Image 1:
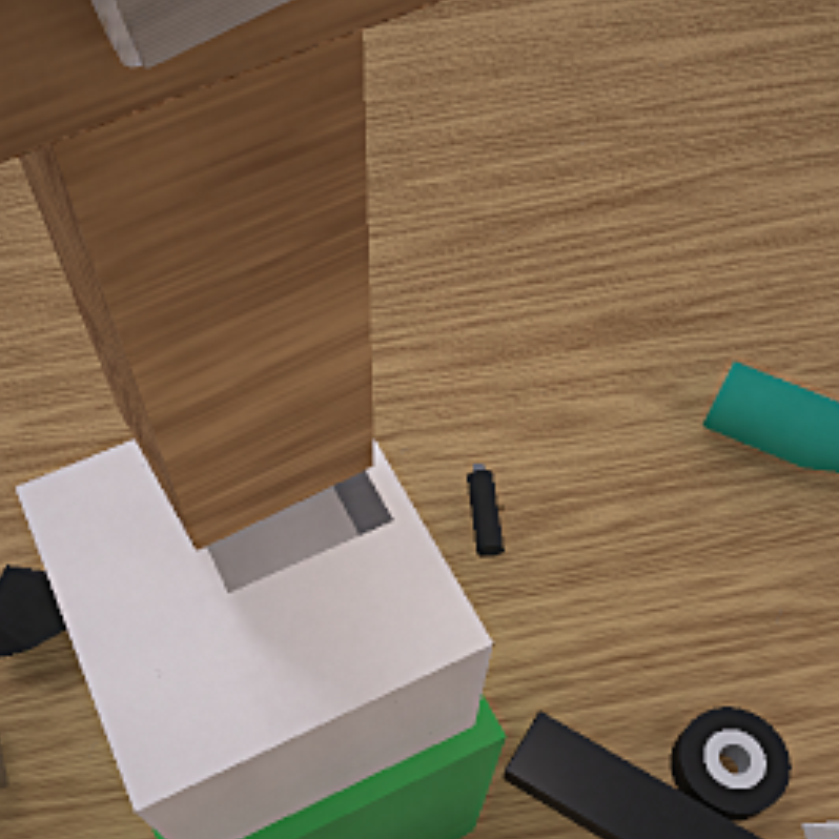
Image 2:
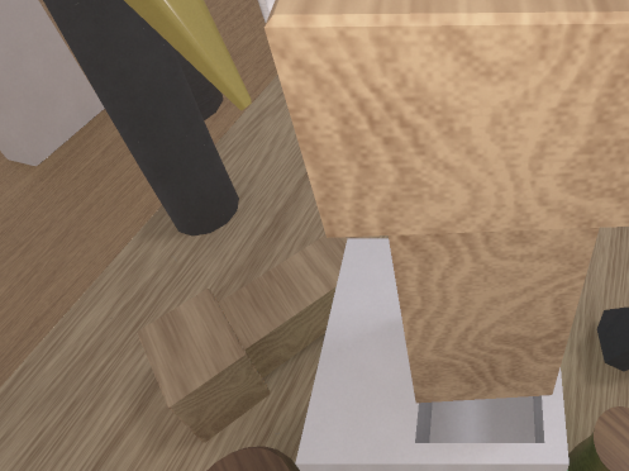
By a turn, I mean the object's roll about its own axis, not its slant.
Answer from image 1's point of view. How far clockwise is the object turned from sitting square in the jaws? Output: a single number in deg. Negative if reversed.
-4
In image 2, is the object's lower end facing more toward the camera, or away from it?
away
